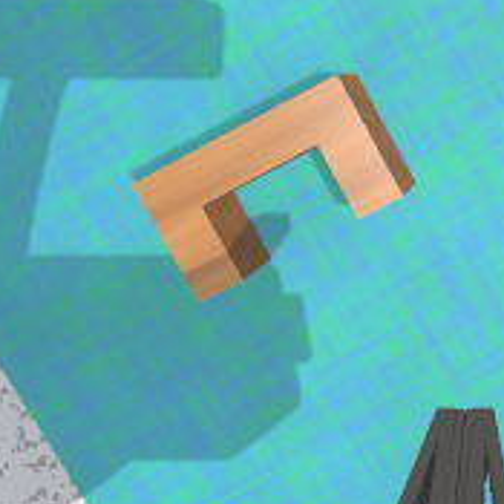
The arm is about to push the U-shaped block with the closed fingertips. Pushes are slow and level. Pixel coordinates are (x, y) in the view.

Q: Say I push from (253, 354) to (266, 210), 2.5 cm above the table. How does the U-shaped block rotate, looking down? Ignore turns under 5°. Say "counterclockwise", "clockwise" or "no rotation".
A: no rotation
